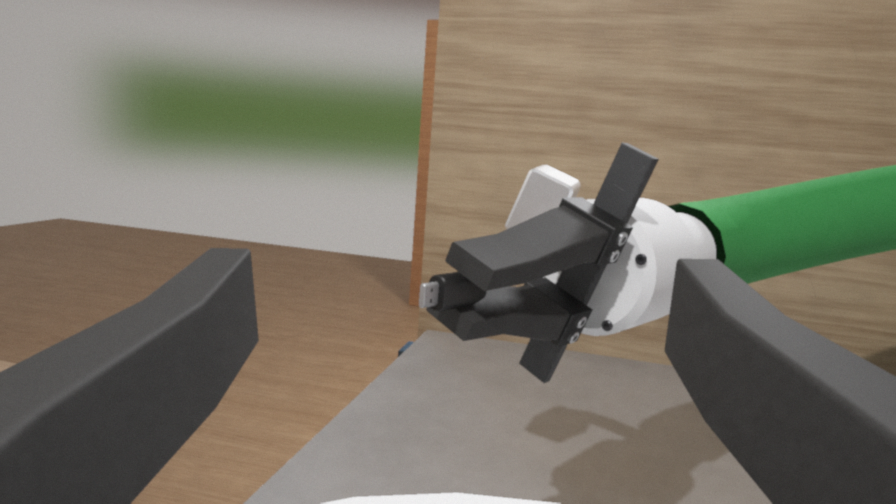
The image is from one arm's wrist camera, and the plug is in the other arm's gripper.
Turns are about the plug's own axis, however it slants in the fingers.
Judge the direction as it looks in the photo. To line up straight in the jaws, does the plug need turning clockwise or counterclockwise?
clockwise
